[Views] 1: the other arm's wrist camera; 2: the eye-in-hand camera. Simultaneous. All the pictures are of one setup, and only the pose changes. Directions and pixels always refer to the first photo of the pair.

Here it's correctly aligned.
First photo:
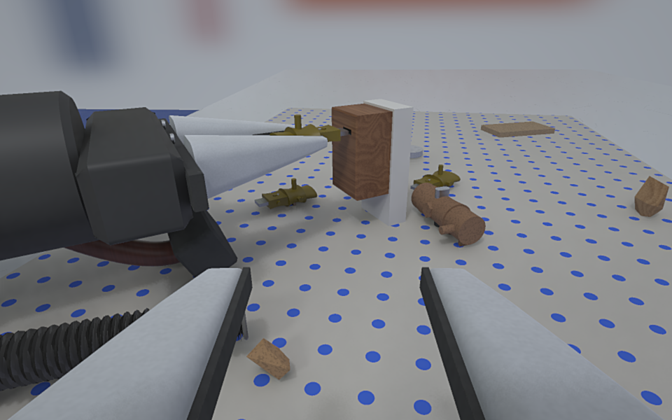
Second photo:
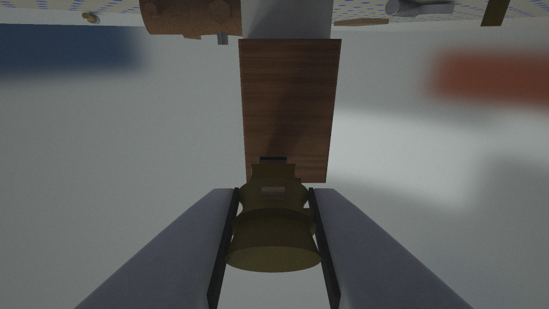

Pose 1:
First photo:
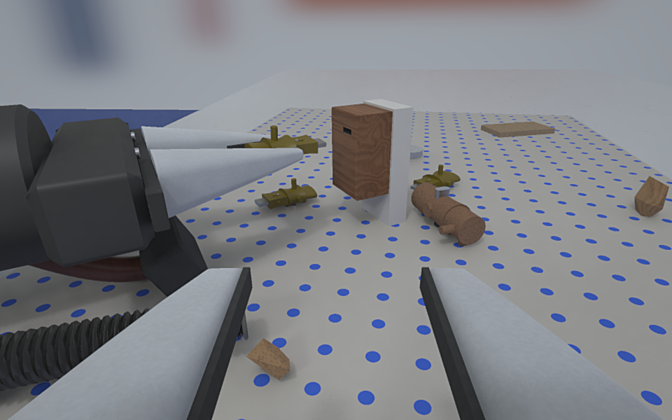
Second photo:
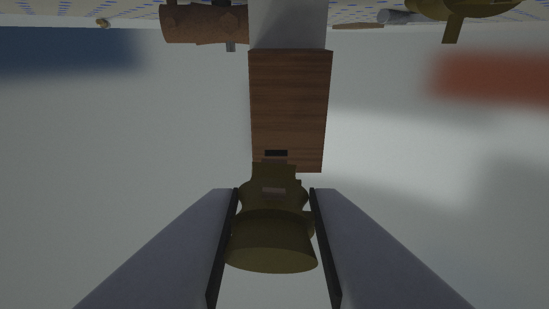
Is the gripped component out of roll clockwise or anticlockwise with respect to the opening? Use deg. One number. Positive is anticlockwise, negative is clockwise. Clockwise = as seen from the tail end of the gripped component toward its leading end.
-4

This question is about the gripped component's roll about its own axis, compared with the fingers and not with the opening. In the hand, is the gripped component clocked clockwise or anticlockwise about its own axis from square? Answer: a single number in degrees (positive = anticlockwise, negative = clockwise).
-4

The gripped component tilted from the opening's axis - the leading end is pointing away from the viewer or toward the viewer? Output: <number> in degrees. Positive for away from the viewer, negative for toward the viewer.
1

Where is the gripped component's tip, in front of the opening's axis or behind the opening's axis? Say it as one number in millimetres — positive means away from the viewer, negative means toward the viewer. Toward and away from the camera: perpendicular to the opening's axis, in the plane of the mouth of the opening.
0.3
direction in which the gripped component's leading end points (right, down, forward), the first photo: [0.87, -0.20, 0.44]

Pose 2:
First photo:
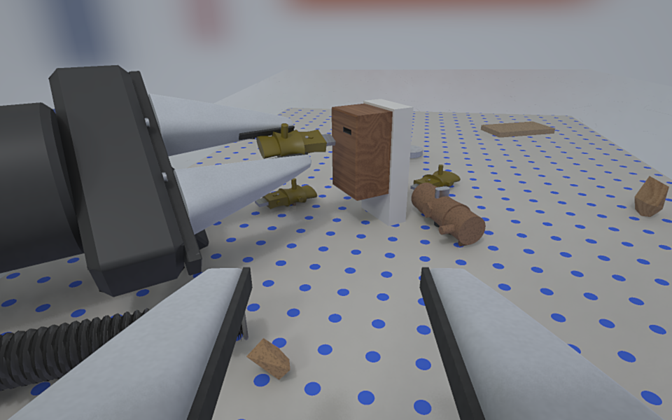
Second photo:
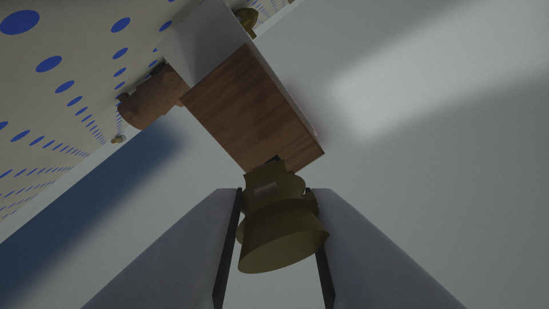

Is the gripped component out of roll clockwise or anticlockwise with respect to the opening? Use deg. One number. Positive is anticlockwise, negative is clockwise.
-17

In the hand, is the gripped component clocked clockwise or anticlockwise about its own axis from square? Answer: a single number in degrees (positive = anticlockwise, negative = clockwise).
20

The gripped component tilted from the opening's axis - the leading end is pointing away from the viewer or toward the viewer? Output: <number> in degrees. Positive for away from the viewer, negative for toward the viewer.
-5

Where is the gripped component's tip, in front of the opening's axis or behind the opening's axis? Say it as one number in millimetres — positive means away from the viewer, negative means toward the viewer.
1.9
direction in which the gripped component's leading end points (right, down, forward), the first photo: [0.93, -0.16, 0.34]

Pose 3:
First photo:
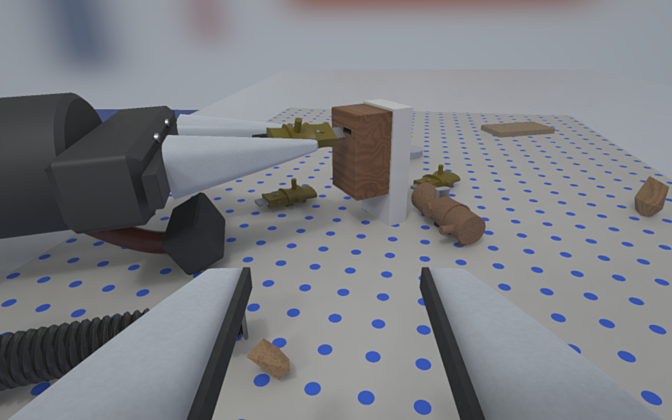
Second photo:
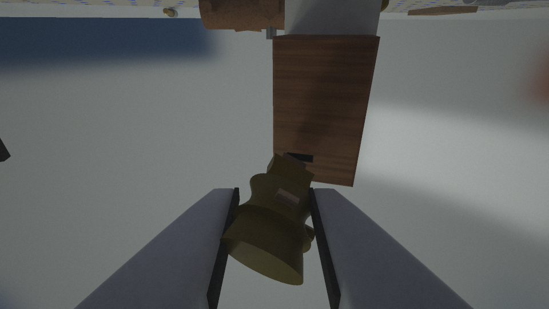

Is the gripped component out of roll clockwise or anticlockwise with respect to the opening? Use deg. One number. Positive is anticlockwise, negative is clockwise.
-26

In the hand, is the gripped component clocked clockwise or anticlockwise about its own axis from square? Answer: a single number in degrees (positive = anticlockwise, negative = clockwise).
-25

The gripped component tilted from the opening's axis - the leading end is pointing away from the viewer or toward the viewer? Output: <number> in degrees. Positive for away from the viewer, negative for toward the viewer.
-1

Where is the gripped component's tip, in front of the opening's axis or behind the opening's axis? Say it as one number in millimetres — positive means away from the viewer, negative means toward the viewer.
-1.3
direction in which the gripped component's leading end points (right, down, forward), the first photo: [0.89, -0.17, 0.42]
